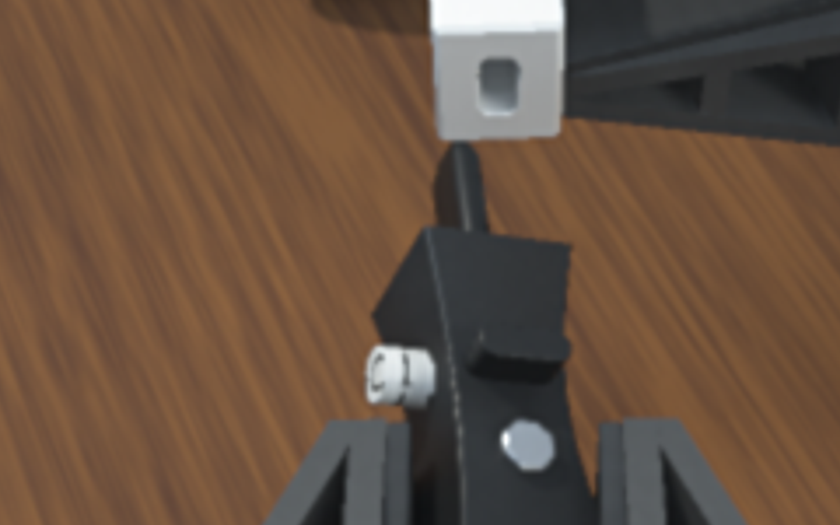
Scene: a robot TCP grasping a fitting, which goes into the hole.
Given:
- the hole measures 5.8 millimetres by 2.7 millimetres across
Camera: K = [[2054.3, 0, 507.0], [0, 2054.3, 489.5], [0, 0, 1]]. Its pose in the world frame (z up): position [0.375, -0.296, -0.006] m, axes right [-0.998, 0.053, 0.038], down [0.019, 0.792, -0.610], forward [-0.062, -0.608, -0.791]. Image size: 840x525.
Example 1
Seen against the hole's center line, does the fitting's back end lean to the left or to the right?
right
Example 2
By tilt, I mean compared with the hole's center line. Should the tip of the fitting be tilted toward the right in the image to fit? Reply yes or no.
yes
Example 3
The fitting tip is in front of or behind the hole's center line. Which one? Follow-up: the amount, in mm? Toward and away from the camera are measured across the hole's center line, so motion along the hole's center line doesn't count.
behind, 1 mm
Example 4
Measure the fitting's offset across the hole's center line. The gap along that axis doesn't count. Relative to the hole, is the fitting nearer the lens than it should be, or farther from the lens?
Farther
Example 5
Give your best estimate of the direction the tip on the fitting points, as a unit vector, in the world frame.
[0.07, -0.98, 0.18]
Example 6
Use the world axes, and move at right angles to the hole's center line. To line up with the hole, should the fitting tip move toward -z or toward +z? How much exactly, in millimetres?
+z, 1 mm
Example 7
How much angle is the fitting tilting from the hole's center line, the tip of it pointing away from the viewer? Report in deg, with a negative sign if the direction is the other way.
-2
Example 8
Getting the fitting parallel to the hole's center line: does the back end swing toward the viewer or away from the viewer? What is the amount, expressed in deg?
toward, 2 degrees
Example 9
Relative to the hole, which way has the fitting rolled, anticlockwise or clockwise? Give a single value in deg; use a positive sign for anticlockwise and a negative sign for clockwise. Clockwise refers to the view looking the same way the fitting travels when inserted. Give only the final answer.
-21
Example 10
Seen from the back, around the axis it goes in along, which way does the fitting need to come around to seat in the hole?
Counterclockwise
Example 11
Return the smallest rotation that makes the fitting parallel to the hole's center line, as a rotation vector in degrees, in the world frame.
[2, -1, -4]
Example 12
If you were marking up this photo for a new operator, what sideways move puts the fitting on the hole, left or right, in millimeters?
Right, 3 mm
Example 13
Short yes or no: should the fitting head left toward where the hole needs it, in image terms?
No
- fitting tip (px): (453, 156)
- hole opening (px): (498, 86)
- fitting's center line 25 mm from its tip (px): (496, 485)
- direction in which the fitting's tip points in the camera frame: [-0.12, -0.88, 0.45]
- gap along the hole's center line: 5 mm
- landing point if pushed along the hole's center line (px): (450, 98)
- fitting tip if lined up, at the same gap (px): (502, 144)
